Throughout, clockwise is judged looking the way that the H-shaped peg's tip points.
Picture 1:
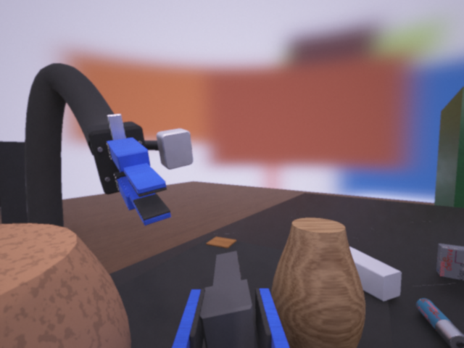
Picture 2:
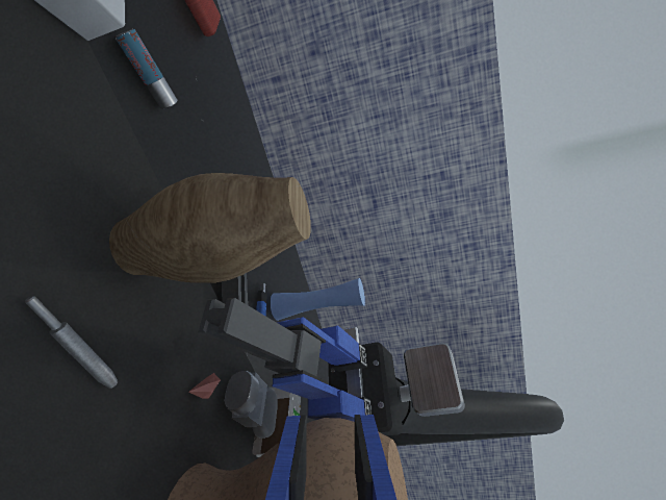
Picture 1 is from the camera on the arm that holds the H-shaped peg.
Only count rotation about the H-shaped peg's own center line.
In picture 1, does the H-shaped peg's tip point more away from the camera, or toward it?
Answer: away
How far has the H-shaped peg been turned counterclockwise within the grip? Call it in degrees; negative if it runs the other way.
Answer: 10.2
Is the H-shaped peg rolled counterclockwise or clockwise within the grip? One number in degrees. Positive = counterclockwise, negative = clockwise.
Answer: 10.2
